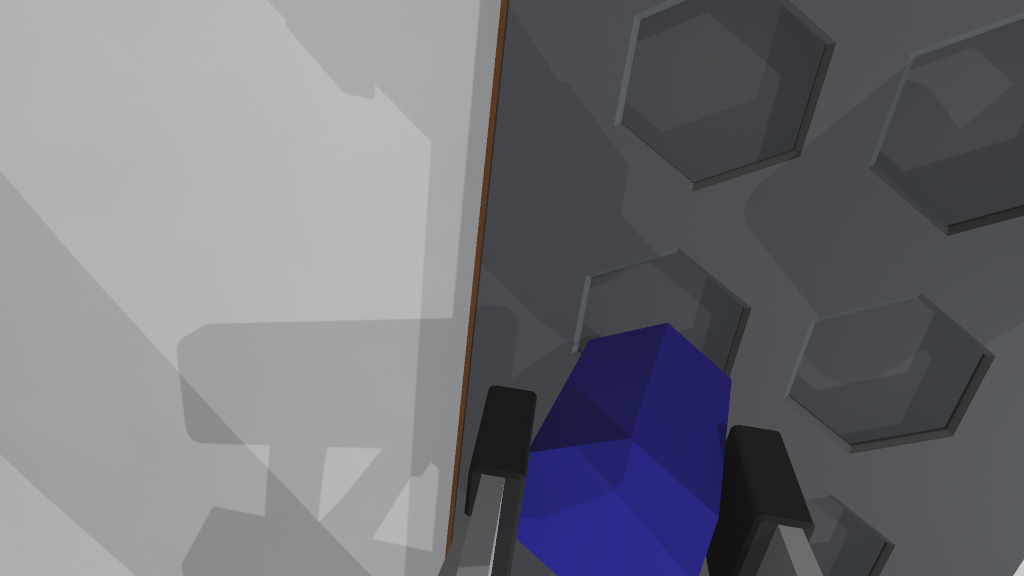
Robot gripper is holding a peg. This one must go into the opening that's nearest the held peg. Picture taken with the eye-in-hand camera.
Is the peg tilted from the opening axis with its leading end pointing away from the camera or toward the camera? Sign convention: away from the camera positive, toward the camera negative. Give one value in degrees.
4
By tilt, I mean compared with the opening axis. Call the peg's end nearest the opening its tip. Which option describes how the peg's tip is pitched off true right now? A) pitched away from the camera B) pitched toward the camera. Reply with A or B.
A
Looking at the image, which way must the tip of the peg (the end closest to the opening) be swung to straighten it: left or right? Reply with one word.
left
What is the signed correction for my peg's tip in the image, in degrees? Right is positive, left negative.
-7°
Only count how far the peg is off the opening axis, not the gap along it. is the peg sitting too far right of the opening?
no
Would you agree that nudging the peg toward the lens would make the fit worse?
No
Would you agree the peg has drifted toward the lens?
No
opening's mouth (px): (657, 332)
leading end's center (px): (649, 393)
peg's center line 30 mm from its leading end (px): (613, 508)
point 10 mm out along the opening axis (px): (655, 360)
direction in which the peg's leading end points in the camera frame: [0.34, -0.35, 0.87]
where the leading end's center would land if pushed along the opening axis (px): (651, 352)
